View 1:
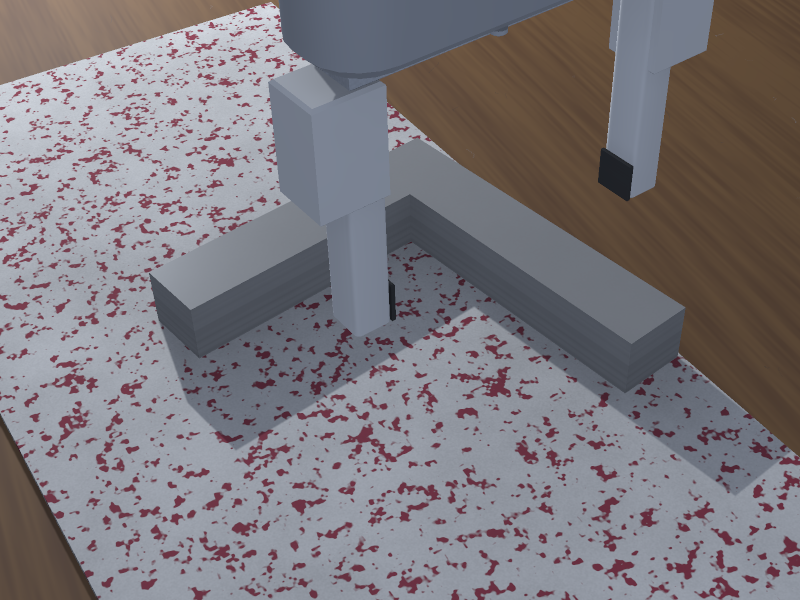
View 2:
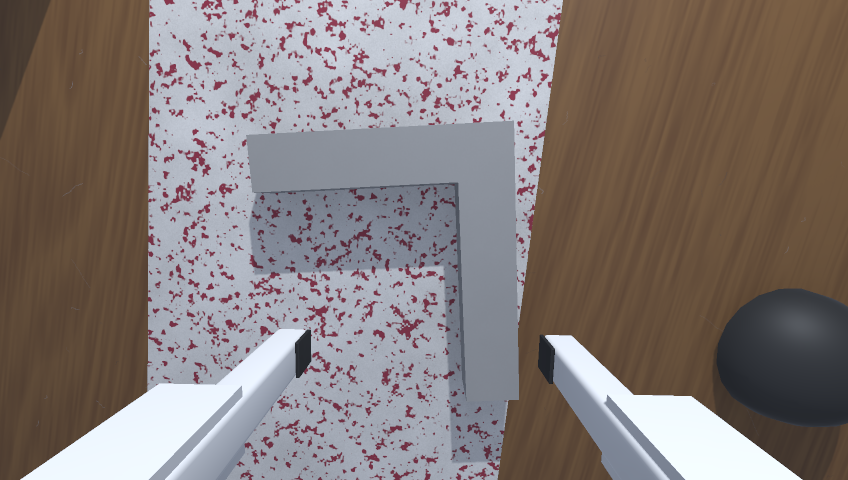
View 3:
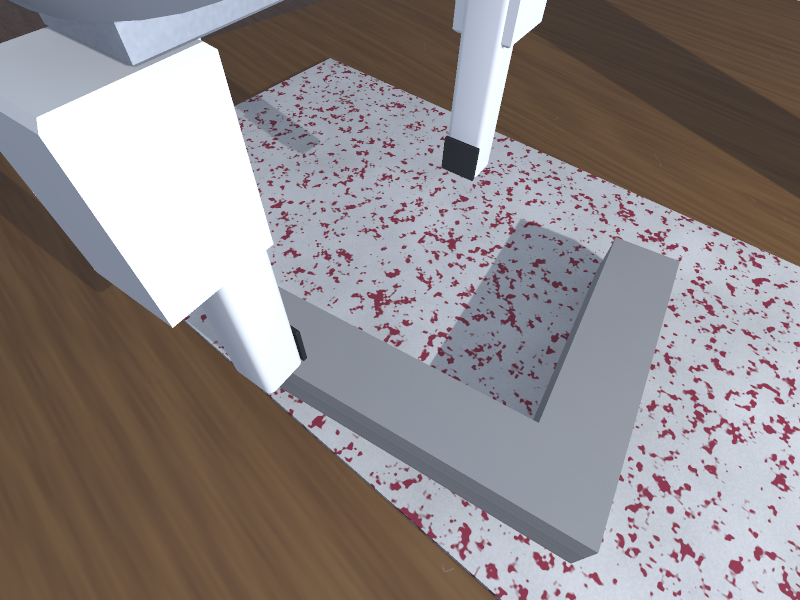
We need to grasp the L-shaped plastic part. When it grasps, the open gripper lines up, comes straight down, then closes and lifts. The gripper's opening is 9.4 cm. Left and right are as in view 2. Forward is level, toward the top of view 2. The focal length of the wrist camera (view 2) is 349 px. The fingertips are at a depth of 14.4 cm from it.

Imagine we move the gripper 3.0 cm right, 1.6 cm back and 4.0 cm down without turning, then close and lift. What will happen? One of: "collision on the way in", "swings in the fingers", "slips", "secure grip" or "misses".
secure grip

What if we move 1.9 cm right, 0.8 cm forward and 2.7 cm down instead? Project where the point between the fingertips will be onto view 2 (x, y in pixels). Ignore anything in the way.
[464, 309]

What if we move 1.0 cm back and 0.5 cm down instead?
[425, 364]

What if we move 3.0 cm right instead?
[497, 348]

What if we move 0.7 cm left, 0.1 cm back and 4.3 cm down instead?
[412, 315]

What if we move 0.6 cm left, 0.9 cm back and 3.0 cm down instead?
[413, 338]

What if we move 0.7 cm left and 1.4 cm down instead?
[410, 334]

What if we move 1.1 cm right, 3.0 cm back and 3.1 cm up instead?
[457, 472]
